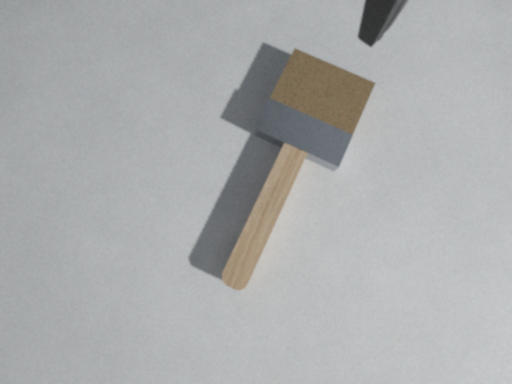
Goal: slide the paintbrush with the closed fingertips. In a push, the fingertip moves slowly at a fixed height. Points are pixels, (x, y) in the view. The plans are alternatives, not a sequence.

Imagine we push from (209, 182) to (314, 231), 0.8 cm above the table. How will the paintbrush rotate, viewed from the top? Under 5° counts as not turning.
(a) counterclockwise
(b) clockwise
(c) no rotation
a

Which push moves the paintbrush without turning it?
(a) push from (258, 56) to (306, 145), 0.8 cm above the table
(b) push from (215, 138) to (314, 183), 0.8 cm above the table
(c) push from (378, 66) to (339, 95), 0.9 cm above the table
(c)

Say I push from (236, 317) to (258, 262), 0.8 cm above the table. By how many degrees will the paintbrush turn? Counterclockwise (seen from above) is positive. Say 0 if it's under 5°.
0

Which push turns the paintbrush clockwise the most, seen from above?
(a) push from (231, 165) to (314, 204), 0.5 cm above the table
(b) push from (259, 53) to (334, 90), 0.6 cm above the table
(b)

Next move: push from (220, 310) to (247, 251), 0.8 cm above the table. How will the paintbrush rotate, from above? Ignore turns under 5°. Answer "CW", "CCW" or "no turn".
no turn

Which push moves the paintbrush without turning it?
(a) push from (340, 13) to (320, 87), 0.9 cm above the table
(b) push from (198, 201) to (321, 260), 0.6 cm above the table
(a)
